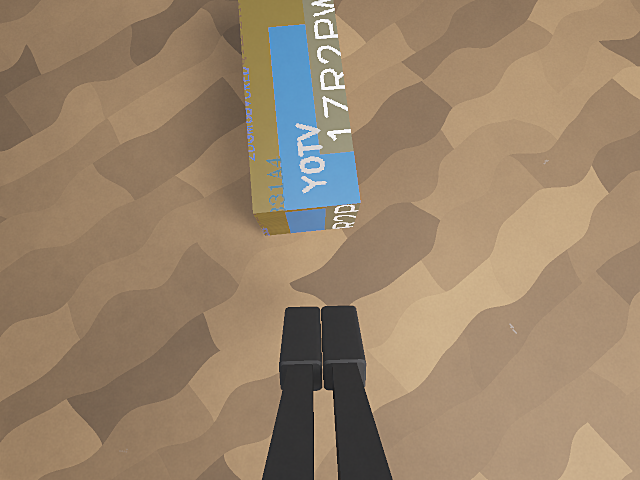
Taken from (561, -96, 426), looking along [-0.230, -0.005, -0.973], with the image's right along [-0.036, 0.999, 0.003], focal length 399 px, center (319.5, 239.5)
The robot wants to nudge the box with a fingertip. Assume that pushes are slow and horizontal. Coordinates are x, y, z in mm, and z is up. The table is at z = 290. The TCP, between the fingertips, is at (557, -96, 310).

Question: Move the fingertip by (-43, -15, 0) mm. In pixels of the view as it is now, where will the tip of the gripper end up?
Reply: (277, 175)

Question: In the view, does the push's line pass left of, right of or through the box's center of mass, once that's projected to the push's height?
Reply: Left of it

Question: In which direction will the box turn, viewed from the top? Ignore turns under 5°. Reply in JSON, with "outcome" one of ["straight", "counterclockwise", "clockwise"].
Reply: {"outcome": "clockwise"}
